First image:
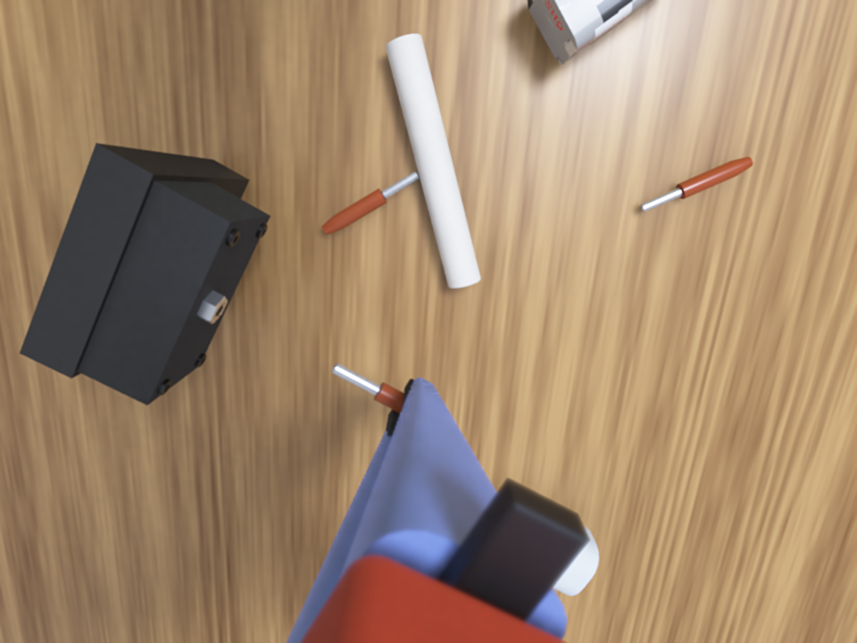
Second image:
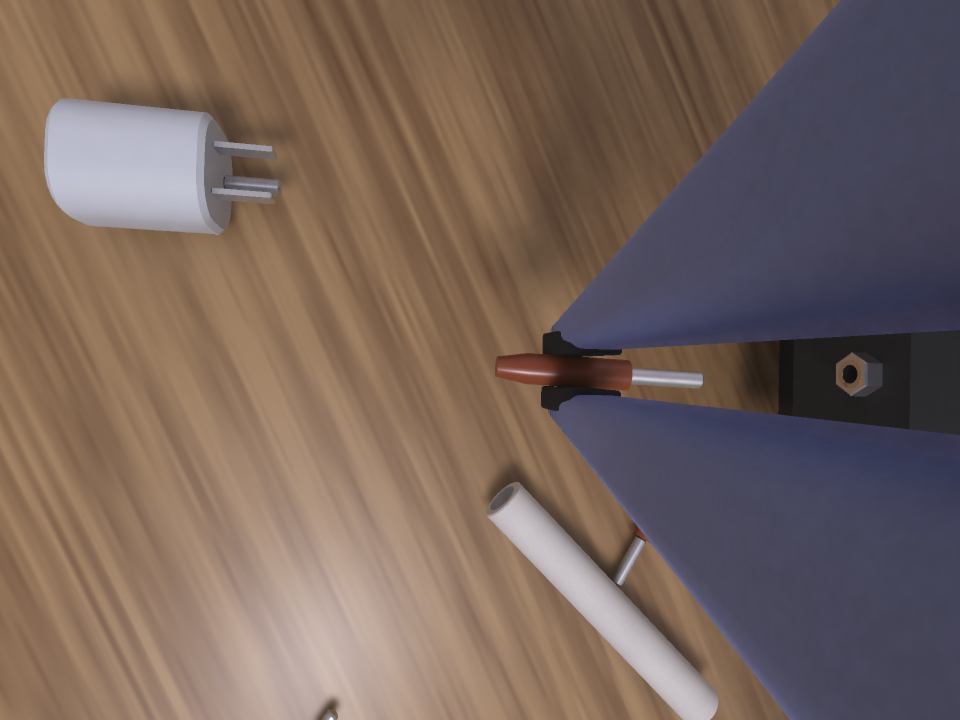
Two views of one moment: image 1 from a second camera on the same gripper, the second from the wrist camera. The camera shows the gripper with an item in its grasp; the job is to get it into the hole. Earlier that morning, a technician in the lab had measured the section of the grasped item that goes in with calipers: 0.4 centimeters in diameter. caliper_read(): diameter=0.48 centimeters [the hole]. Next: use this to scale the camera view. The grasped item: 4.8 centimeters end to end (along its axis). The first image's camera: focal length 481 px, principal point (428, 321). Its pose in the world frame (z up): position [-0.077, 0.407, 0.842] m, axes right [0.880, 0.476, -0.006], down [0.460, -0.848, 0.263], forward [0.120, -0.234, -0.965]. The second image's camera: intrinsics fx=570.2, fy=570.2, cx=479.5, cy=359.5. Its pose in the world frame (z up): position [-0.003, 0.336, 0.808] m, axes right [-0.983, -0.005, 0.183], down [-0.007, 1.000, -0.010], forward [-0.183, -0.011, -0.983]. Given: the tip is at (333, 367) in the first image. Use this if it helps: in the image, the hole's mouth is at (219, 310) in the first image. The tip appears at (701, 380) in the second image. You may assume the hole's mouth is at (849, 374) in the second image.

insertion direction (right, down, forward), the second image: [0.98, 0.03, 0.18]
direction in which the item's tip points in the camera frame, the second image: [0.99, 0.07, 0.10]
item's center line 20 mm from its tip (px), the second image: (618, 374)
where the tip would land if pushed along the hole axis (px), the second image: (860, 384)
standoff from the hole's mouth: 43.3 mm
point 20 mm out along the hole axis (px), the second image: (779, 371)
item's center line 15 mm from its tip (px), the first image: (371, 387)
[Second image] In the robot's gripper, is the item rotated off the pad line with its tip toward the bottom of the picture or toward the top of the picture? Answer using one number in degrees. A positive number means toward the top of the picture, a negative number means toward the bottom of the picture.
-2
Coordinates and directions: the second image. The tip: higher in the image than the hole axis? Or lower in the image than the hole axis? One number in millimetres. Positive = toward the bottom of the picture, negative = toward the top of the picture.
2.5
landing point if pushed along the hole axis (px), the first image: (218, 306)
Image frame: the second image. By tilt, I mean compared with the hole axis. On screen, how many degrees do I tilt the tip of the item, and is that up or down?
2°, up
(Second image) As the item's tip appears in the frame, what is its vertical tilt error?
Tip tilted down
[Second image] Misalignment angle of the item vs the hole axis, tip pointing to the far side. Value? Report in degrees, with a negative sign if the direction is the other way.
-5
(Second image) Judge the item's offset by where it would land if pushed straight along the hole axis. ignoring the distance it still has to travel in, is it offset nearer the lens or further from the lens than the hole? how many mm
nearer the lens, 3.2 mm
